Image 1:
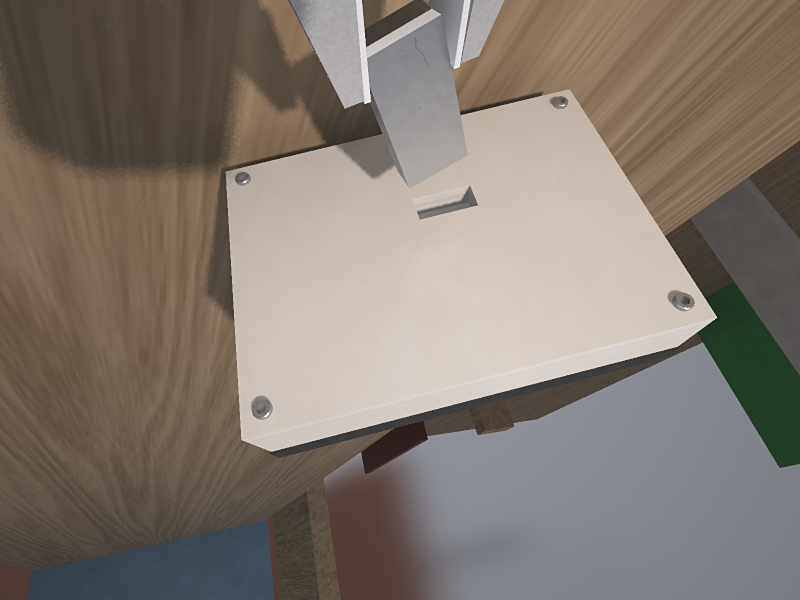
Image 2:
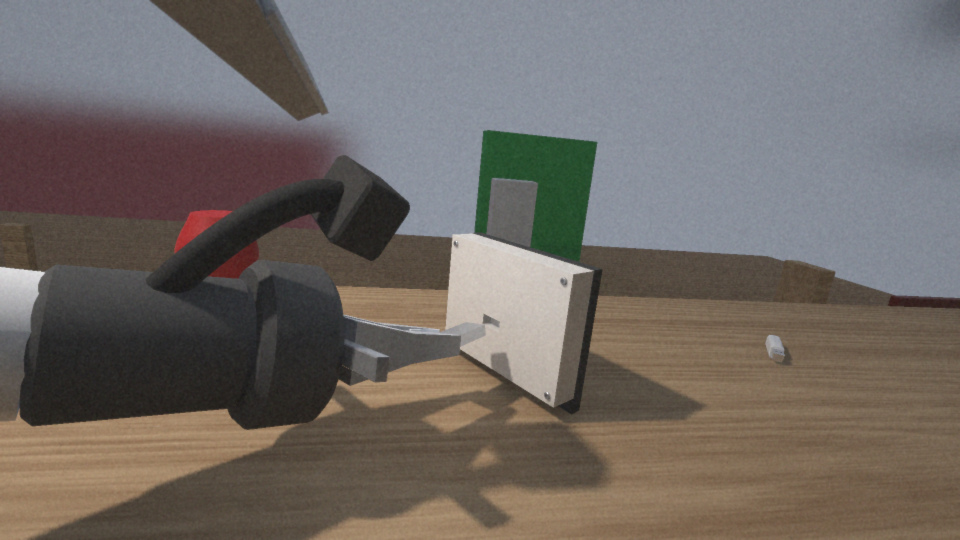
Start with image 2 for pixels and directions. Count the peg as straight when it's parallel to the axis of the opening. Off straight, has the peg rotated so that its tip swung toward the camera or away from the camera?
Away from the camera
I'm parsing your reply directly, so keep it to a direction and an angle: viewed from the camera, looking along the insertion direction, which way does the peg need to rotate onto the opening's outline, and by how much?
clockwise 12°
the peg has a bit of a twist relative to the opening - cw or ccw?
ccw
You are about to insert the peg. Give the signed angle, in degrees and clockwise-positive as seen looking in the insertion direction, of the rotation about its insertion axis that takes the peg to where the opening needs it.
+12°
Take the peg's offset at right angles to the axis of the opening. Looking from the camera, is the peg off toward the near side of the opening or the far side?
Near side
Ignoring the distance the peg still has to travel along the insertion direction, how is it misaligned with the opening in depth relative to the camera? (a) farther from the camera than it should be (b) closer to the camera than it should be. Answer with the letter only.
b
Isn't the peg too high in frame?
No
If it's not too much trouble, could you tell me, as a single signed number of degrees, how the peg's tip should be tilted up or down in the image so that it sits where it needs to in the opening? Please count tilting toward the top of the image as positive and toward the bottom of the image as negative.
-6°
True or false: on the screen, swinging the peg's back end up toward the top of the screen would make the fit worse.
False
